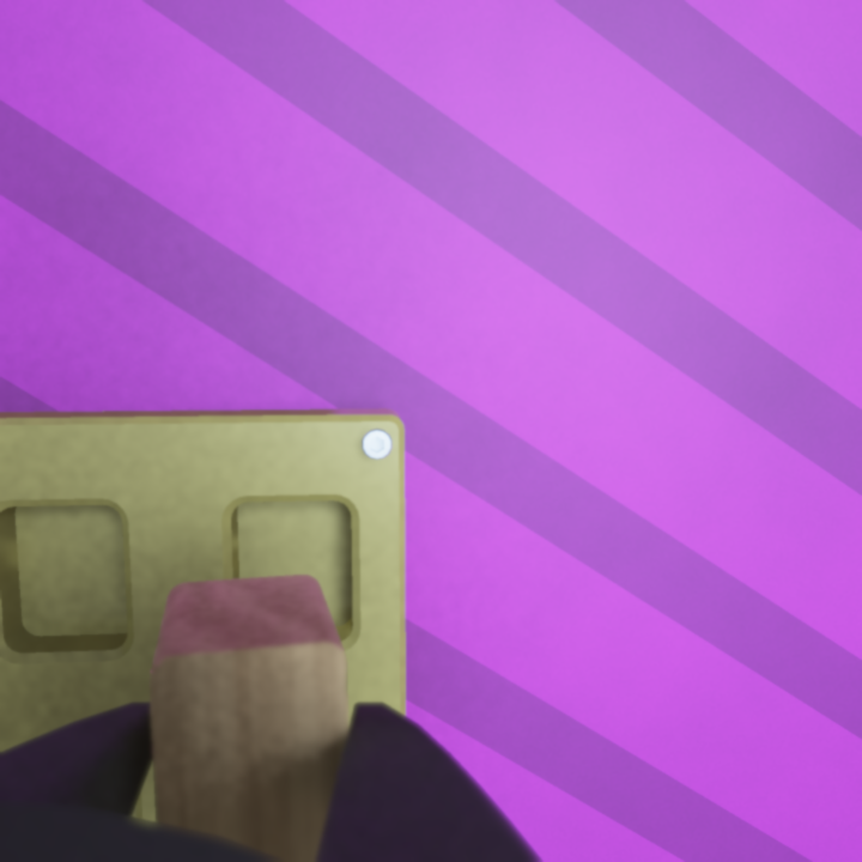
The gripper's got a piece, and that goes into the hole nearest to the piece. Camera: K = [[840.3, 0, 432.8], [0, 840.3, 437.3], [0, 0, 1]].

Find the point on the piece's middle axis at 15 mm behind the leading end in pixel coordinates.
(250, 713)
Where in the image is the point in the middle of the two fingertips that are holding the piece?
(259, 715)
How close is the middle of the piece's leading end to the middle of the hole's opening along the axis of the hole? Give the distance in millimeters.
42.4 mm
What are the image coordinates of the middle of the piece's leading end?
(247, 668)
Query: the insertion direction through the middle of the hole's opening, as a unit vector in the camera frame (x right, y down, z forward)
[-0.09, -0.13, 0.99]
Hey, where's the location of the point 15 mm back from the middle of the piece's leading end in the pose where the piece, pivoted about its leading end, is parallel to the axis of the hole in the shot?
(233, 715)
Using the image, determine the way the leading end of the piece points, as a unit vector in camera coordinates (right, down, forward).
[-0.24, -0.12, 0.96]
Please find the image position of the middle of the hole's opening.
(292, 575)
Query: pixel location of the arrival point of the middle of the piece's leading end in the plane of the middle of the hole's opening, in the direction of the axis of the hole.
(275, 582)
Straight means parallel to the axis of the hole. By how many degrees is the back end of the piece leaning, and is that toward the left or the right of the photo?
8.0°, toward the right.
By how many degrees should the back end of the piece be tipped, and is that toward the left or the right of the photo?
8.0°, toward the left.
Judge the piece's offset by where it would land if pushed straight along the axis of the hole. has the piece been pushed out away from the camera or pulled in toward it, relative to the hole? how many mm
pushed out away from the camera, 2.2 mm
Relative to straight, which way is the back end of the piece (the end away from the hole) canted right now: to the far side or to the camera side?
Camera side
